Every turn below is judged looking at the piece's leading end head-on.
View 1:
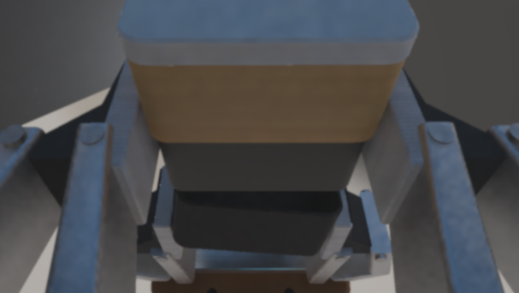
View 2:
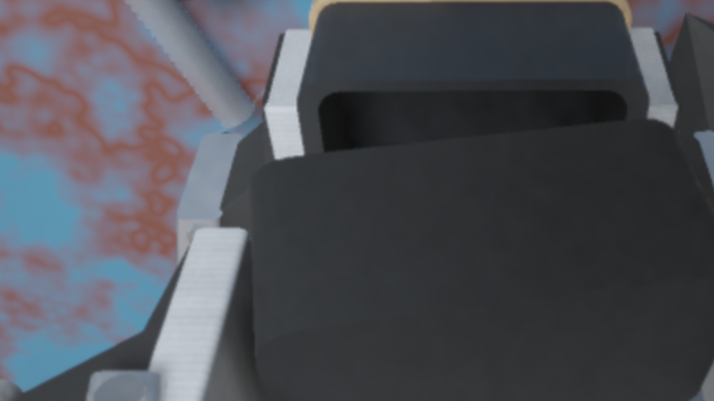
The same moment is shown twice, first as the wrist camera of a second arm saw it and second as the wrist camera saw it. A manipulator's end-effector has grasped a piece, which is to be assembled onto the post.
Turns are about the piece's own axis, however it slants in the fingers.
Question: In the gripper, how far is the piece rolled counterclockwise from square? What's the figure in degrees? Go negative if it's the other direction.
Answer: 1
